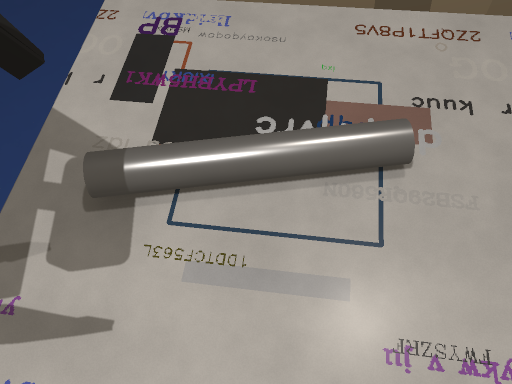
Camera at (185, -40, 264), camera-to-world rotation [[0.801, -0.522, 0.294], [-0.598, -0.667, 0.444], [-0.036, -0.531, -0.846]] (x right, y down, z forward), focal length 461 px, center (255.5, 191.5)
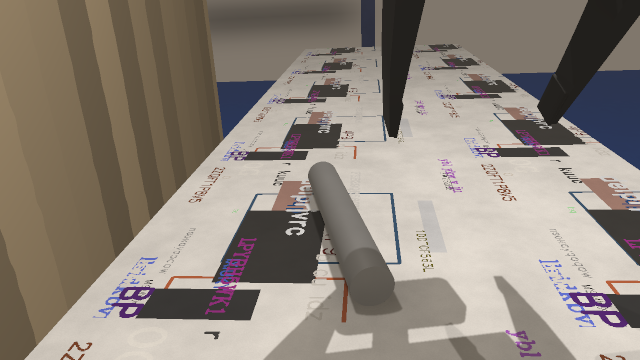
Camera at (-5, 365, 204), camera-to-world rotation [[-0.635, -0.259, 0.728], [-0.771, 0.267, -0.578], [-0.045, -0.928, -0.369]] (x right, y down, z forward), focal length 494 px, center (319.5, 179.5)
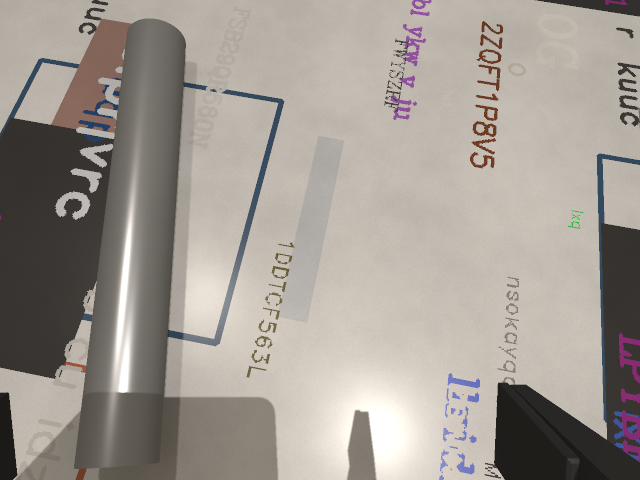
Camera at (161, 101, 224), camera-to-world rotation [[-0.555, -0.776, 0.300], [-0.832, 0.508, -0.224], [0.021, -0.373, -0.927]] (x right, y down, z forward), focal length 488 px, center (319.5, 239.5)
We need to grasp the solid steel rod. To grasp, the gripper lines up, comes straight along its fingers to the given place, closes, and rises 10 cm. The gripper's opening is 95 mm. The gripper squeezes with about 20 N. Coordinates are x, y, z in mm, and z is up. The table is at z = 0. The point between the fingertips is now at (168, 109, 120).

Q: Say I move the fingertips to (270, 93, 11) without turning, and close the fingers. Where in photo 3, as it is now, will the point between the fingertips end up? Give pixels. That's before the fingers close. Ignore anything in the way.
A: (196, 221)

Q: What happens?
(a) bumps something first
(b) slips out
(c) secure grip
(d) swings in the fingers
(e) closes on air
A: c

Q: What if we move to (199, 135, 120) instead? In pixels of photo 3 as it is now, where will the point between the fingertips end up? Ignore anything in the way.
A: (70, 367)

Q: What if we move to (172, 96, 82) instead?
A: (302, 390)

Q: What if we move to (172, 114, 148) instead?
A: (191, 421)

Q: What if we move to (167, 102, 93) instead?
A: (289, 415)

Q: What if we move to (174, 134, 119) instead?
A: (127, 475)

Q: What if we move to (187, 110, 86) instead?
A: (229, 371)

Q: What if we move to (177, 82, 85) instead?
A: (333, 343)
